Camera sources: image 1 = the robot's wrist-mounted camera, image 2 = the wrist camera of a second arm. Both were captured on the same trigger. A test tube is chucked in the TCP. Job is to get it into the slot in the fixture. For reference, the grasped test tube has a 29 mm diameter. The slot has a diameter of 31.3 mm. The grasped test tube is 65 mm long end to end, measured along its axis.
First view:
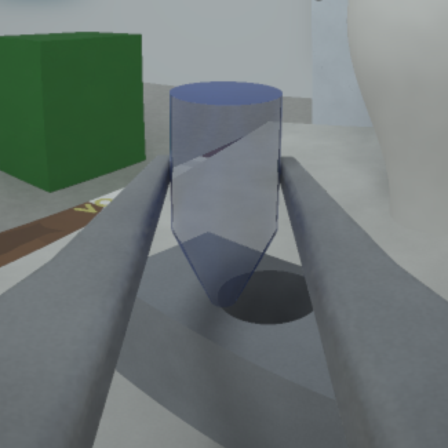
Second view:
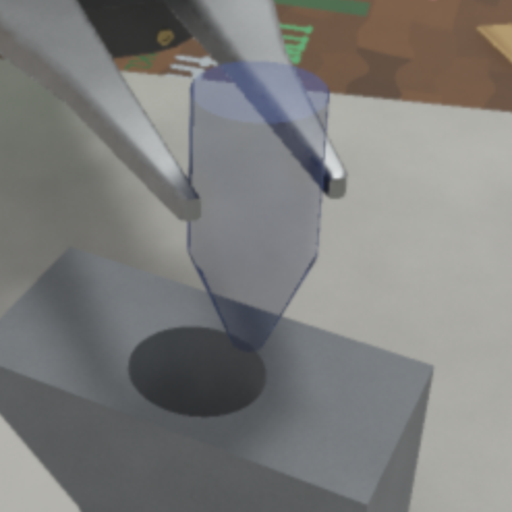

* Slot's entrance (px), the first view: (269, 295)
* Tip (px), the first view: (223, 300)
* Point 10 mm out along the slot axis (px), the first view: (269, 268)
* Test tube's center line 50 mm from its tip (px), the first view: (225, 146)
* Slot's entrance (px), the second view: (197, 369)
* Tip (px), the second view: (247, 342)
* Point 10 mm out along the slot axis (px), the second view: (199, 334)
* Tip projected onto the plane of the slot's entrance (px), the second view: (247, 348)
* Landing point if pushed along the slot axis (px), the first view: (223, 304)

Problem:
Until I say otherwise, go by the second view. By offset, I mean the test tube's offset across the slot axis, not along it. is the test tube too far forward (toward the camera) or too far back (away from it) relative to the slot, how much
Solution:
too far back, 9.6 mm

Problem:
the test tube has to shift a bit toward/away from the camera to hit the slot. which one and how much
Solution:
toward, 9.6 mm

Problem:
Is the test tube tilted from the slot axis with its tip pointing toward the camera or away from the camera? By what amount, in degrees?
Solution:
Toward, 1°
